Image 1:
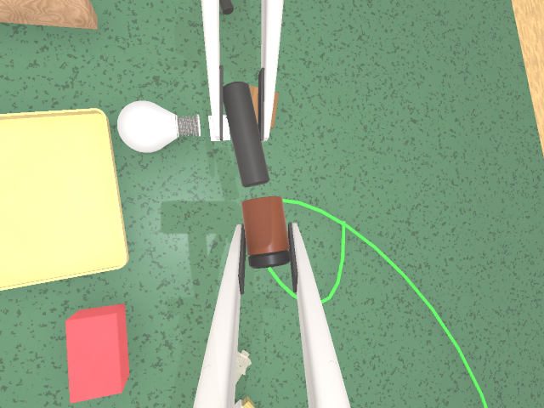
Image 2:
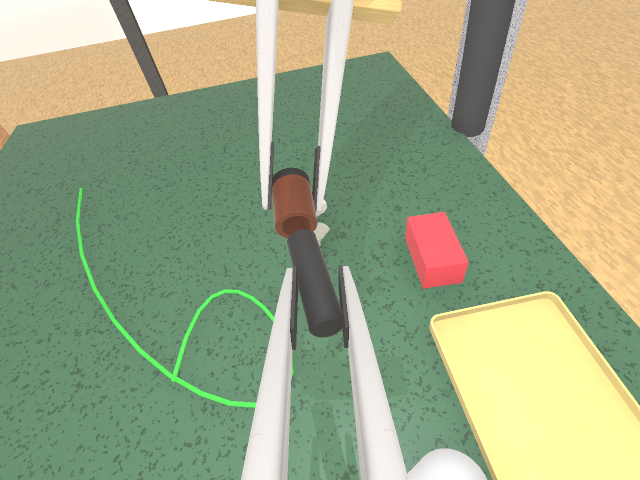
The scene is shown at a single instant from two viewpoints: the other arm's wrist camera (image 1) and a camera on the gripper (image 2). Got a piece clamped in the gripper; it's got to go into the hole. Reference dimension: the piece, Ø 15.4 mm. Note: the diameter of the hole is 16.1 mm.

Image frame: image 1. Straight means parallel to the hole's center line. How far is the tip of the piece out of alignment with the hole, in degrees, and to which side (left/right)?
4.9 degrees, right
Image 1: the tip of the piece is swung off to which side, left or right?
right
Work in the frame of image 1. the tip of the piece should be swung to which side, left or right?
left
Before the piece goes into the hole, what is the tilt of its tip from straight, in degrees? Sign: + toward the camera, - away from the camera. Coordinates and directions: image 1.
-7.5°
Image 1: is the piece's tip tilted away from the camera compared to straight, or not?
yes
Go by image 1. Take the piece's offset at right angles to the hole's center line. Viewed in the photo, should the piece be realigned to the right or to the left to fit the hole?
Right
